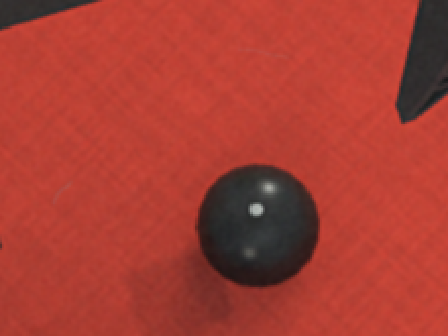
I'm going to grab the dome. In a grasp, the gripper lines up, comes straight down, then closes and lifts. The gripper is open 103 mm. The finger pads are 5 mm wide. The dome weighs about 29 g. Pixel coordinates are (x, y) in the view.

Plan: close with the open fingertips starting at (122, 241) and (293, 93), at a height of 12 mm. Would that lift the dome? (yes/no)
no
